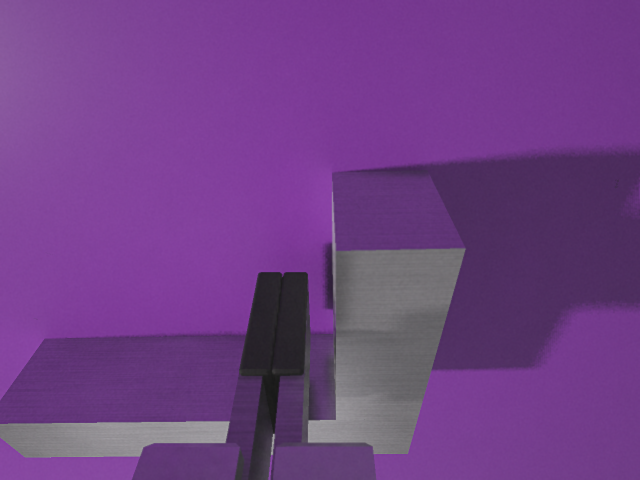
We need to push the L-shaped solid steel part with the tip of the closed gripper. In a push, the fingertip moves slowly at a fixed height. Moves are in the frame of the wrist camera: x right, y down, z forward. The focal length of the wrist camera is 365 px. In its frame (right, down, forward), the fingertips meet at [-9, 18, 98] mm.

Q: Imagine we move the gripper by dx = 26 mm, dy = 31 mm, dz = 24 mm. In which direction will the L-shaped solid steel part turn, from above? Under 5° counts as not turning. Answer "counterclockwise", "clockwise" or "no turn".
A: clockwise
